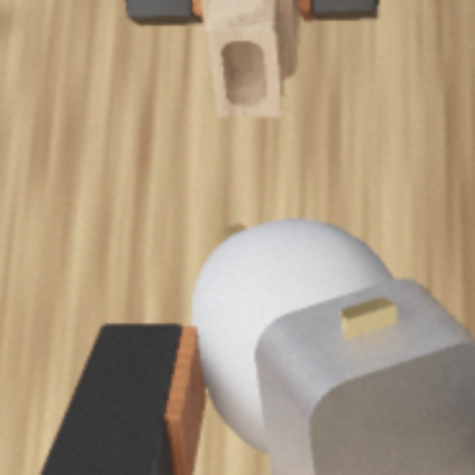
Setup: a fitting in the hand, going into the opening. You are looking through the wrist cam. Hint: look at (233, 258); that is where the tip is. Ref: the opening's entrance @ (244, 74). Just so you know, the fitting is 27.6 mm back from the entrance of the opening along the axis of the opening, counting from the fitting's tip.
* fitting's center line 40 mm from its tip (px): (389, 447)
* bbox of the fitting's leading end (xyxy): [214, 224, 252, 290]
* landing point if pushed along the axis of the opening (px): (248, 100)
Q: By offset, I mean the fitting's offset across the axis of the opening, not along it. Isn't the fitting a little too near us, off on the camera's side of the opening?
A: No
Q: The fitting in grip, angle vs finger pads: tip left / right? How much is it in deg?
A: left, 27°
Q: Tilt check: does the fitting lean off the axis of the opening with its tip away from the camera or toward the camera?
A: away
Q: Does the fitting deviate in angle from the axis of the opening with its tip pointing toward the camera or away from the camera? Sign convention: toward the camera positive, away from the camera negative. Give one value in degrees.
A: -19
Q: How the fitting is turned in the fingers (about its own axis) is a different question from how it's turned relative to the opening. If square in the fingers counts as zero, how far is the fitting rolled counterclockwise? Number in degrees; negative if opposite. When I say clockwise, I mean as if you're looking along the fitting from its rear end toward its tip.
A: 4
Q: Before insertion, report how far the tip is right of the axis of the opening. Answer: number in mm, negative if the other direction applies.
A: 0.7
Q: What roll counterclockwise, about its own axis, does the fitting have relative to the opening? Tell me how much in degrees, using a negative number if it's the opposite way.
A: 0
